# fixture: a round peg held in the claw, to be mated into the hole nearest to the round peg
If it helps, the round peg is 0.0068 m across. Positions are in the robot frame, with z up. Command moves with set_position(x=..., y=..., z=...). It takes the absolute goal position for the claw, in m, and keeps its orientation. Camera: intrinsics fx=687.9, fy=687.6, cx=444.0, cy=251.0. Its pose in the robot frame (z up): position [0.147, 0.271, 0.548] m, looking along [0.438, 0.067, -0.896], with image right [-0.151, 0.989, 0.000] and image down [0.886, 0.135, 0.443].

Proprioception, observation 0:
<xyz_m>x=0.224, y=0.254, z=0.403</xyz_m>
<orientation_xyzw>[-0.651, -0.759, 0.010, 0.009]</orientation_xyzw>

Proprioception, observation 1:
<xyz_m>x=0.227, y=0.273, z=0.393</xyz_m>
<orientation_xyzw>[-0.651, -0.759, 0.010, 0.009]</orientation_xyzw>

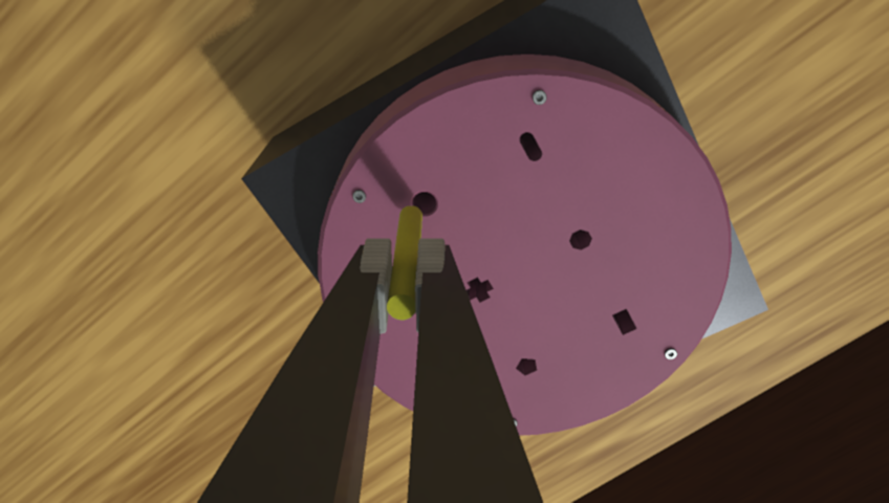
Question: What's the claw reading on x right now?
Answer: 0.227 m
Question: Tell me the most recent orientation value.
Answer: [-0.651, -0.759, 0.010, 0.009]
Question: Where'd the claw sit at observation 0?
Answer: x=0.224, y=0.254, z=0.403
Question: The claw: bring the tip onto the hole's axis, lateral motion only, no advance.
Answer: set_position(x=0.224, y=0.277, z=0.393)
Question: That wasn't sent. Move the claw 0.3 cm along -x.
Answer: set_position(x=0.224, y=0.273, z=0.393)
